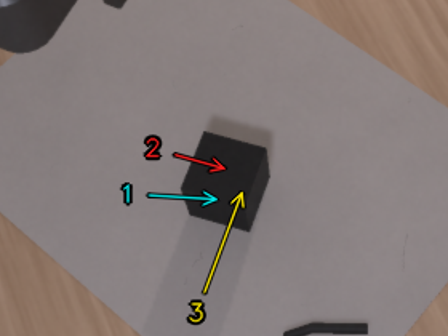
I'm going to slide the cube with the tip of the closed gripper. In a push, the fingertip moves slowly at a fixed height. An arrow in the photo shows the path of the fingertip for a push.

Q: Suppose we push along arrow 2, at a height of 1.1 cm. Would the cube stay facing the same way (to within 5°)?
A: No
